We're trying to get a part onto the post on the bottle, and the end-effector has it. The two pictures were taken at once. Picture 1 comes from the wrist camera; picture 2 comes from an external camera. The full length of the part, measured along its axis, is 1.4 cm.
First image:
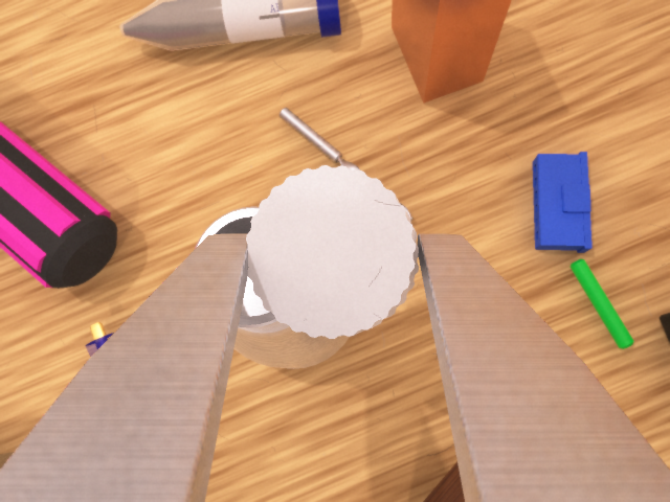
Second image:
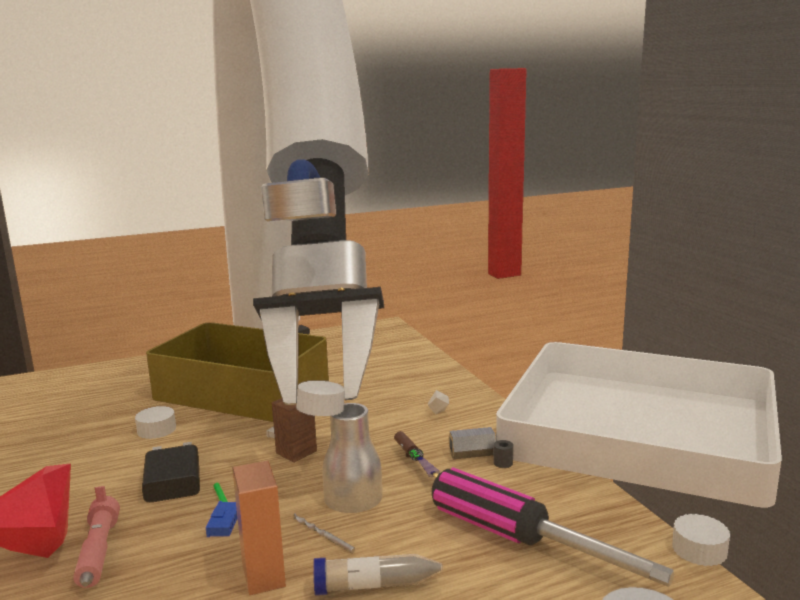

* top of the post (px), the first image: (250, 265)
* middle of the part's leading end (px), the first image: (342, 255)
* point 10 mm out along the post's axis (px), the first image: (239, 256)
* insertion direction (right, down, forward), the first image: [0.07, 0.20, 0.98]
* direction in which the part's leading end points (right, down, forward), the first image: [0.18, 0.07, 0.98]
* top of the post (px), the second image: (349, 410)
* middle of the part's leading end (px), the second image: (319, 408)
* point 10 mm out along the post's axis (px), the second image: (348, 396)
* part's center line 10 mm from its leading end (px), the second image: (321, 393)
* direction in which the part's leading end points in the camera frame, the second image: [-0.09, 0.98, 0.16]
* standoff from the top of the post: 2.8 mm
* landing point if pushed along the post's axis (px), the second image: (320, 412)
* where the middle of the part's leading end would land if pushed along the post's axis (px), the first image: (342, 258)
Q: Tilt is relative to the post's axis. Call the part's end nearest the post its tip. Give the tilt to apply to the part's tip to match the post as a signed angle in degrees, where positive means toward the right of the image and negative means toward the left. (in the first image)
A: -7°
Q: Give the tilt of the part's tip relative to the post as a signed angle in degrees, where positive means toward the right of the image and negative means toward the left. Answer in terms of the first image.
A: +7°
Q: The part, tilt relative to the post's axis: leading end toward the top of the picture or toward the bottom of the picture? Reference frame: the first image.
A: up
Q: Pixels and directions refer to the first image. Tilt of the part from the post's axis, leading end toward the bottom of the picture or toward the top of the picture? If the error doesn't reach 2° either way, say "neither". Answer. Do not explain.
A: up
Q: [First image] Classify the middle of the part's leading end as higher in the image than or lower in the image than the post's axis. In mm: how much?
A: higher, 1.2 mm
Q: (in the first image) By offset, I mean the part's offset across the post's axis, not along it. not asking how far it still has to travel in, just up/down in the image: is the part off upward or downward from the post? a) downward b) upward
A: b
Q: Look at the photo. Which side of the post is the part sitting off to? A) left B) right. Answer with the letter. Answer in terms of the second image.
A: A
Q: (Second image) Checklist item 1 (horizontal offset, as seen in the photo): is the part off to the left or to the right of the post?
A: Left
